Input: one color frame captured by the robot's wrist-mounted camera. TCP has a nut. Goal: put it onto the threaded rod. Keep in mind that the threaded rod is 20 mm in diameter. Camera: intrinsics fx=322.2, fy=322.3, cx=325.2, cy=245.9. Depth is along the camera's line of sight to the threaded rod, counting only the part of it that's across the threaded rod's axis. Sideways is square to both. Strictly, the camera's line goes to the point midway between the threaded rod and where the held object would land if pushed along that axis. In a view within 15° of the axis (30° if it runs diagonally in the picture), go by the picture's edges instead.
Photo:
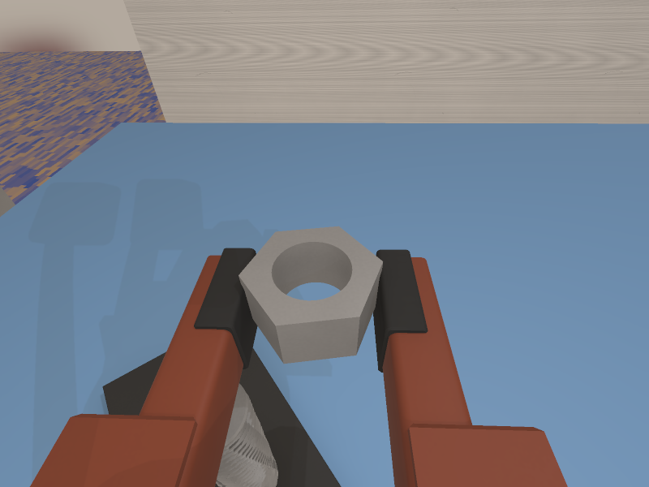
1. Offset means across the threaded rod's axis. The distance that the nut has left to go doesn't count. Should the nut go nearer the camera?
Yes
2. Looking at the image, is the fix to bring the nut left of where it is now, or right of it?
The fix is to bring it left.
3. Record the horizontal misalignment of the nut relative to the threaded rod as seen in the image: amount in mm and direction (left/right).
33.8 mm right
